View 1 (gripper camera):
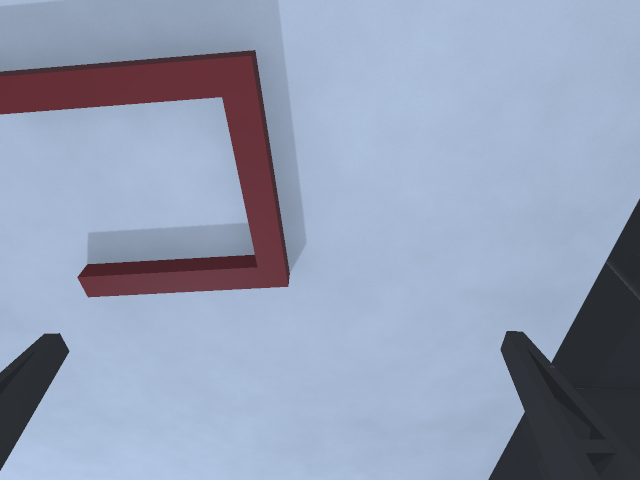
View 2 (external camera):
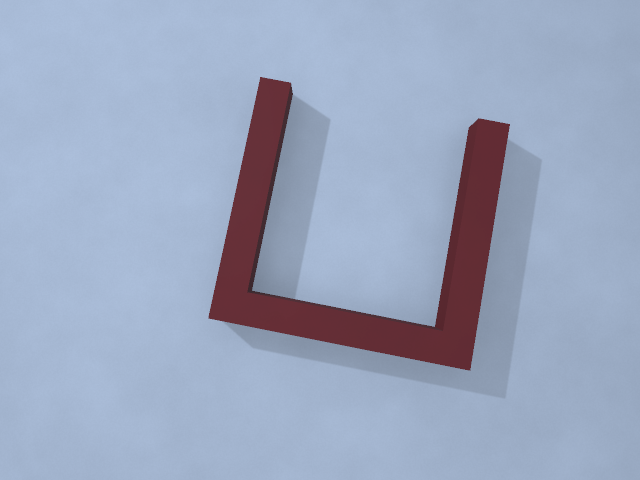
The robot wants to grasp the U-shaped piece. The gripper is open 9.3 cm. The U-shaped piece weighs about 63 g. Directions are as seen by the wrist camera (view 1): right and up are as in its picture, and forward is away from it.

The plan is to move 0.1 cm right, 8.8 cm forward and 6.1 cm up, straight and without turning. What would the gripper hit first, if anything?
Nothing

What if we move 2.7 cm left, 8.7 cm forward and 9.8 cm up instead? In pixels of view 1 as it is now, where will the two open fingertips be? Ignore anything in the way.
(127, 61) and (347, 57)

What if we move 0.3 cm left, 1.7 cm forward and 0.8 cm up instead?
(93, 296) and (460, 294)

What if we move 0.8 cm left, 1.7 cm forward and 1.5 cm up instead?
(75, 267) and (443, 264)

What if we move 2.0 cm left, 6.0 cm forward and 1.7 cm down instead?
(113, 349) and (372, 348)

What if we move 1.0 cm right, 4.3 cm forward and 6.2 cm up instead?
(179, 115) and (473, 110)

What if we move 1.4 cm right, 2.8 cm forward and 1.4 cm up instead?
(174, 267) and (508, 264)

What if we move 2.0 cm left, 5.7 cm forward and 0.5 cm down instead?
(107, 317) and (373, 316)
